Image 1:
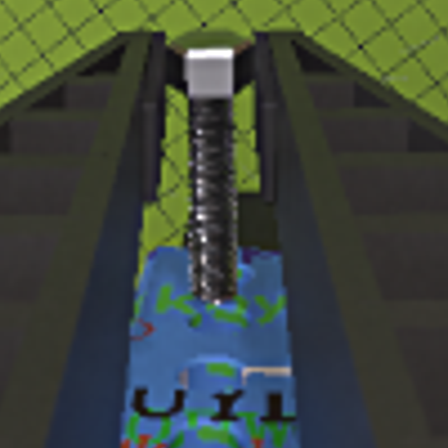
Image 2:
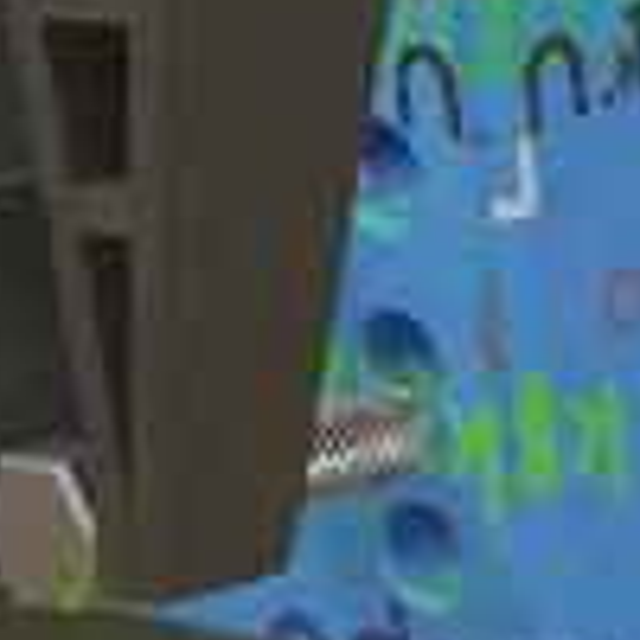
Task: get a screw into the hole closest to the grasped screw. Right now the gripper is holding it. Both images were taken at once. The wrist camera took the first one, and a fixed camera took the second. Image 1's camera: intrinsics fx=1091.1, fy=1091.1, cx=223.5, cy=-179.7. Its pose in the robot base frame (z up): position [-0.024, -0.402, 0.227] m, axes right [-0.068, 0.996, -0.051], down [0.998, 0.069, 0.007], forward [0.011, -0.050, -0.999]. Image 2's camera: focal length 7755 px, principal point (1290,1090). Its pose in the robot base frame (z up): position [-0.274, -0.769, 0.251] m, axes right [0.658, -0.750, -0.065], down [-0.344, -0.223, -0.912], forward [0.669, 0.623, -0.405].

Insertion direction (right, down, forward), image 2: [0.61, -0.36, 0.71]
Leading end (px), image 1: (215,292)
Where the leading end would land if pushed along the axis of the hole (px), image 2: (414,421)
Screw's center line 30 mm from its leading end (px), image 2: (61,526)
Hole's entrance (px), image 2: (399,367)
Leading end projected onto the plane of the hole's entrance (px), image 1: (214,305)
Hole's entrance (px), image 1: (219,318)
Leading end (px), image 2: (396,429)
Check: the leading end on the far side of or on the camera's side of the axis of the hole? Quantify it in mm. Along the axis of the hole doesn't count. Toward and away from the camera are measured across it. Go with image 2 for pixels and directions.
Far side, 0.8 mm
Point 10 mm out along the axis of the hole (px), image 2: (290,413)
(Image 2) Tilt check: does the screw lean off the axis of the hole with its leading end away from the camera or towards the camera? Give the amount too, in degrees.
Away, 4 deg
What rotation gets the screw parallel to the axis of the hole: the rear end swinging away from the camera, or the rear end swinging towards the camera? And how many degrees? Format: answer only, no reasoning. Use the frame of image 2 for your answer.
Away, 4 deg
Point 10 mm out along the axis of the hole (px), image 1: (219,236)
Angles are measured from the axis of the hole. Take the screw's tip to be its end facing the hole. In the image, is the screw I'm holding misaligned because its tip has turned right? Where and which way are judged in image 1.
Yes
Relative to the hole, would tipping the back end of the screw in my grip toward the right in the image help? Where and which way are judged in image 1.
Yes
